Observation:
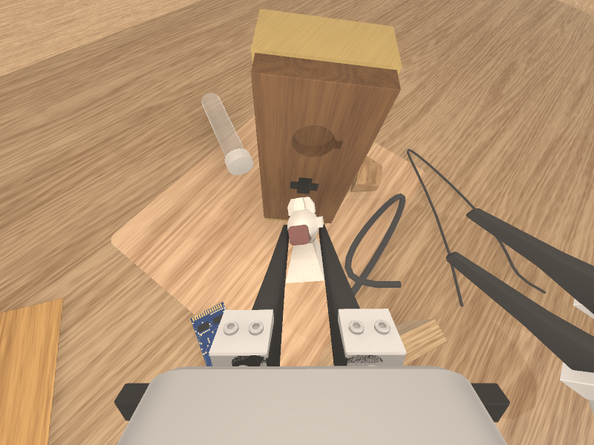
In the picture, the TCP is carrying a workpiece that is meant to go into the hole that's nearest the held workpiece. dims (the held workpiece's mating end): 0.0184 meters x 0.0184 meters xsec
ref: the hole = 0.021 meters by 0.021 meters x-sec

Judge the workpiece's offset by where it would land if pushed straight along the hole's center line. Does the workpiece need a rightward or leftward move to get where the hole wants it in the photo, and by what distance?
Rightward, 2.5 mm

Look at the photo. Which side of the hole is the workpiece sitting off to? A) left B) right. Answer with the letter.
A

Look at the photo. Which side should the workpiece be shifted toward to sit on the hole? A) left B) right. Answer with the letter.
B

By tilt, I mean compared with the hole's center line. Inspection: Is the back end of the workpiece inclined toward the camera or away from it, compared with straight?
The back end is inclined 28.5° away from the camera.

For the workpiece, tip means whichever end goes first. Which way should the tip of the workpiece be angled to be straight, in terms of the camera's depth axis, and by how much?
Away from the camera, 28.5°

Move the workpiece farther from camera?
Yes

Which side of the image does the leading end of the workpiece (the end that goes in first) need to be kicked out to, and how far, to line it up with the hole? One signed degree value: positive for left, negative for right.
-10.3°

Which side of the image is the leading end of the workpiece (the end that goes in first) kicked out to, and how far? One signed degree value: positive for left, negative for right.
10.3°

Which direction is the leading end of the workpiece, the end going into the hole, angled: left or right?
left
